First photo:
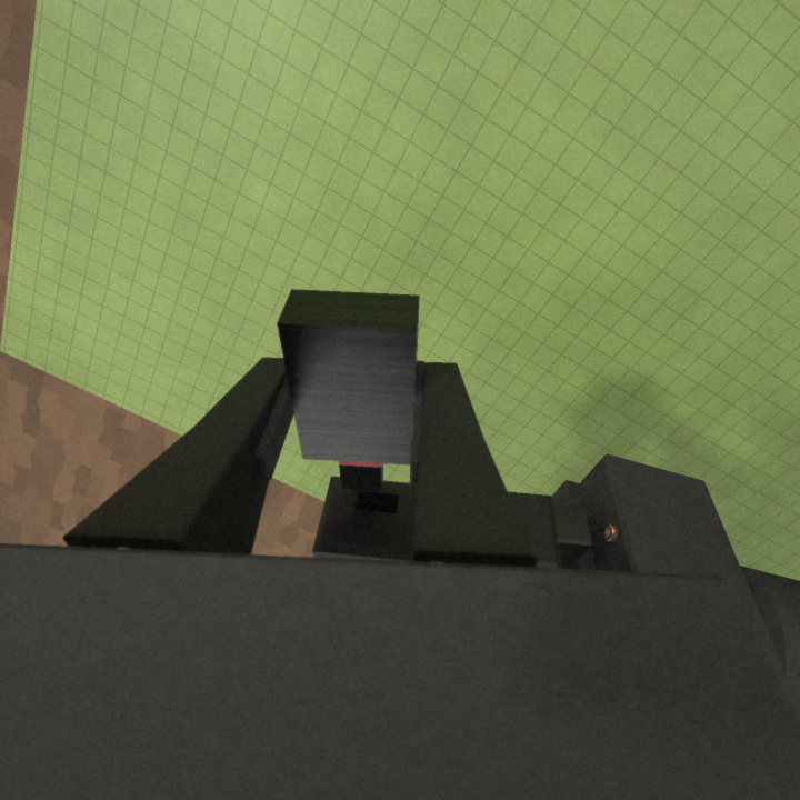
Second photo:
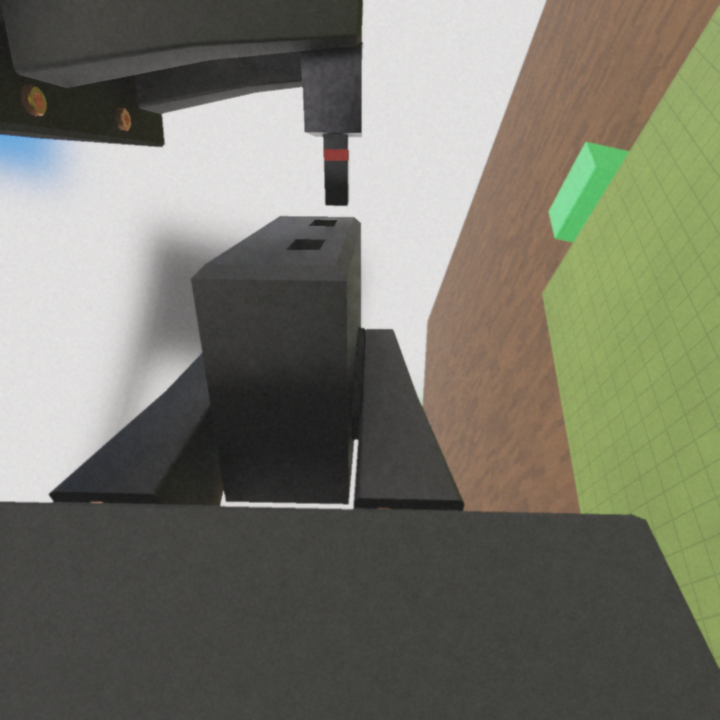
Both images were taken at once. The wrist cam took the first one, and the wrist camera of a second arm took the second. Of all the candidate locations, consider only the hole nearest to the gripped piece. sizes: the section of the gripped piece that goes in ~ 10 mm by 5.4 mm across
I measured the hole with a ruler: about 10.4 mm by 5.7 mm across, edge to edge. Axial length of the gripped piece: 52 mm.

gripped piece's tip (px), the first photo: [363, 482]
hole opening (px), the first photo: [377, 502]
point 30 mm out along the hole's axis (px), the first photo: [375, 418]
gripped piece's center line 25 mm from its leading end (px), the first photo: [358, 411]
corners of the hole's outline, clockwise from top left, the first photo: [358, 491], [398, 494], [396, 513], [355, 509]
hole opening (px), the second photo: [323, 222]
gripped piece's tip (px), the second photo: [337, 204]
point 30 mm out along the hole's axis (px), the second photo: [319, 72]
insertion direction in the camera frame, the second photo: [-0.01, 0.91, 0.42]
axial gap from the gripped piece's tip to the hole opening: 3.8 mm
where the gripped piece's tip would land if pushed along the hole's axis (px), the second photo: [338, 220]
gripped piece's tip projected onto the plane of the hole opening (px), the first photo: [363, 491]

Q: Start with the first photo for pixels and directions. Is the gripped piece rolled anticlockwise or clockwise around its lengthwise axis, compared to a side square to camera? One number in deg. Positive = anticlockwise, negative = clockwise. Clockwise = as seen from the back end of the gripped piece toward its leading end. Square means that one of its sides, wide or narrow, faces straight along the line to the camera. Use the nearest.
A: -10

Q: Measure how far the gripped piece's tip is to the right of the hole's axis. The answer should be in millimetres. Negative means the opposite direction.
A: -3.4

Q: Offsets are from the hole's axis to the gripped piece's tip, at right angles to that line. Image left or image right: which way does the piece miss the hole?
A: Image left

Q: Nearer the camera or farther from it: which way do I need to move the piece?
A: Nearer the camera.

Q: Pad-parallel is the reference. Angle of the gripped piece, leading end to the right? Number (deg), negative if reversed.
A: -1
